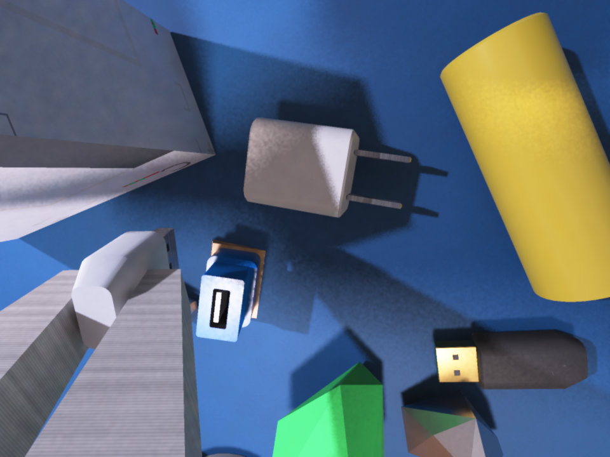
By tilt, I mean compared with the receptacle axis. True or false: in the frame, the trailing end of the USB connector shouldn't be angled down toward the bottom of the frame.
True
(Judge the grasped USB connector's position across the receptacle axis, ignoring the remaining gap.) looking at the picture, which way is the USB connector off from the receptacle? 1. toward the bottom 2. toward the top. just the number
2
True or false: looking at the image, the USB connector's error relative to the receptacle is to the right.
False
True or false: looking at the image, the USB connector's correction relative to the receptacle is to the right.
True
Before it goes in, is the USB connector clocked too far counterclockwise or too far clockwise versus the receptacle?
counterclockwise
